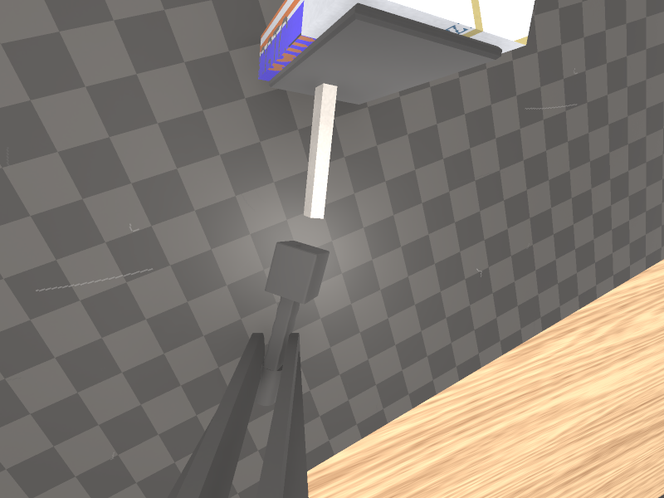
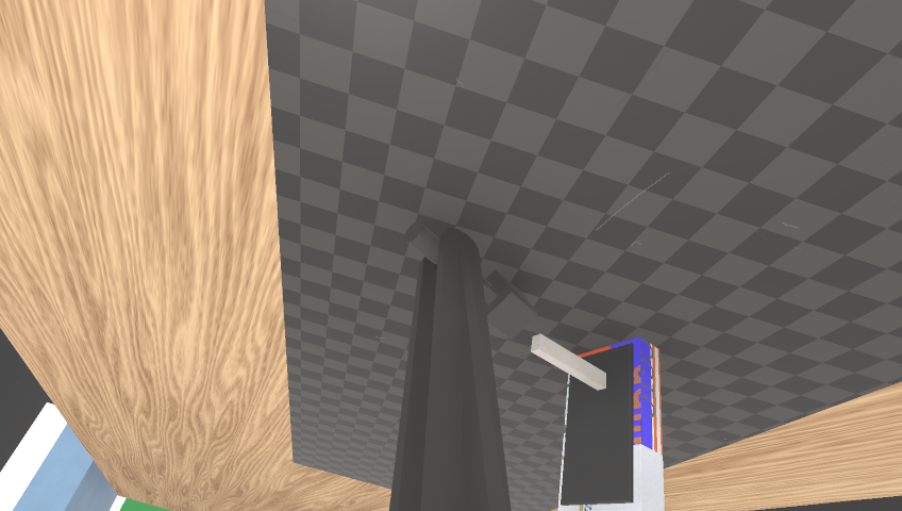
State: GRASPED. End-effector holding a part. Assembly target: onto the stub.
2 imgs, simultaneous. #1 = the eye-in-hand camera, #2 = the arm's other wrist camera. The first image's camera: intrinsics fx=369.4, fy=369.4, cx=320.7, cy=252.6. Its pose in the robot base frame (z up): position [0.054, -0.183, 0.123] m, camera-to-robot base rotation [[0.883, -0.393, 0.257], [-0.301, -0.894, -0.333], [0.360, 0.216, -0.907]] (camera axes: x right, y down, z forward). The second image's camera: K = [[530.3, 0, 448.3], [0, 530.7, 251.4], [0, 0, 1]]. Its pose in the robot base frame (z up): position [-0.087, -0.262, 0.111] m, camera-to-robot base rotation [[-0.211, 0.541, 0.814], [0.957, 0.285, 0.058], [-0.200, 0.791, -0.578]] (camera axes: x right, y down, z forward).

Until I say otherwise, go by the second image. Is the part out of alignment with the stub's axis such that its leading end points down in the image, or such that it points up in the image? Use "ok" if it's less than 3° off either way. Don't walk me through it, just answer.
Down
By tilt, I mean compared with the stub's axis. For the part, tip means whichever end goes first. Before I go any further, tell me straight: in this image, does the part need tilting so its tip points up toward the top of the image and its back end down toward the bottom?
Yes
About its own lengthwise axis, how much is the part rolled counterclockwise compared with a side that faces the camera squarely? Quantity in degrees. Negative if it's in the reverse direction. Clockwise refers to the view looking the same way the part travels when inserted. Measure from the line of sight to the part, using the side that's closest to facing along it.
-11
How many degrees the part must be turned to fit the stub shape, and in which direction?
38° clockwise
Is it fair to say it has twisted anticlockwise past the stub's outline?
Yes
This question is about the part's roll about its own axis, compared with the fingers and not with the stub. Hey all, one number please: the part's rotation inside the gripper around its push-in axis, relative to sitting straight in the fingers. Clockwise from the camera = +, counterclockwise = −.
-16°
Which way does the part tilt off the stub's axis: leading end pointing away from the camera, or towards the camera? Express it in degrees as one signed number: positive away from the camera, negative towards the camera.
7
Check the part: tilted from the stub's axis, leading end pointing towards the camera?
No
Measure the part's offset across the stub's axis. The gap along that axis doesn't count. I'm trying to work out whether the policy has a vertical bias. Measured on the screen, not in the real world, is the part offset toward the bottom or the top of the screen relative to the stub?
Top
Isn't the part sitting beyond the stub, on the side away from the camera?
Yes
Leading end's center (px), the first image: [304, 246]
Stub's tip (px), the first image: [313, 216]
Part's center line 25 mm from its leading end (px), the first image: [285, 318]
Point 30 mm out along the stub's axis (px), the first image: [304, 309]
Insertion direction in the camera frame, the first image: [0.10, -0.98, -0.19]
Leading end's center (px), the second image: [516, 315]
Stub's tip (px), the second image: [535, 342]
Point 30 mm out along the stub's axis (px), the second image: [474, 306]
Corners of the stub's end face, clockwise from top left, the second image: [532, 336], [540, 333], [538, 349], [530, 351]
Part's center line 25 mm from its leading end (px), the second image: [473, 280]
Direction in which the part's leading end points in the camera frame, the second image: [0.67, 0.55, 0.51]
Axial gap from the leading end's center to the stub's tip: 10.7 mm
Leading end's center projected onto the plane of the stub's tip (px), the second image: [536, 327]
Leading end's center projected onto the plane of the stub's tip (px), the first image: [307, 214]
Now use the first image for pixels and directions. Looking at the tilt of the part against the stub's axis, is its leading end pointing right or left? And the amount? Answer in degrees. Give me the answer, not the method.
9° right
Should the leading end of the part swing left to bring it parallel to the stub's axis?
Yes
